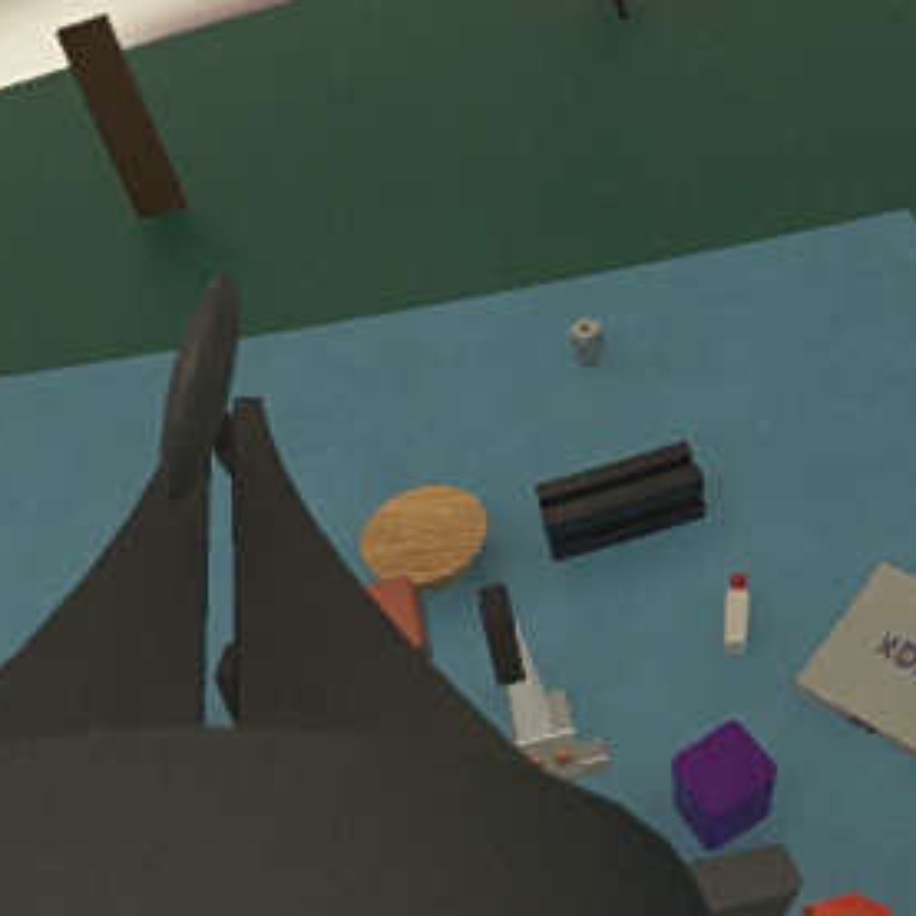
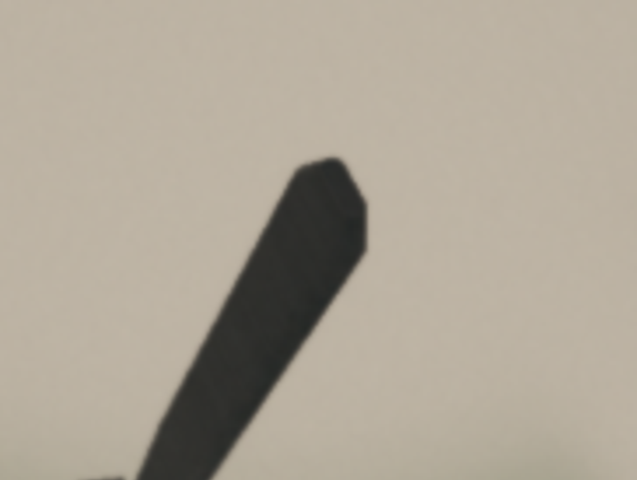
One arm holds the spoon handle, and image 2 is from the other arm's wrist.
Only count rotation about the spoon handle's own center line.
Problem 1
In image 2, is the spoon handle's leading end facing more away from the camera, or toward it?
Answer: Toward
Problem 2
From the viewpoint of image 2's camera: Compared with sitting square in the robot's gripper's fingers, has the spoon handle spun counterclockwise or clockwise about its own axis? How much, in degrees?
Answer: 14° counterclockwise
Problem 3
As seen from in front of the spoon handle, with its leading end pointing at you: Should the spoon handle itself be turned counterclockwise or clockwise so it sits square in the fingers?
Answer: Clockwise
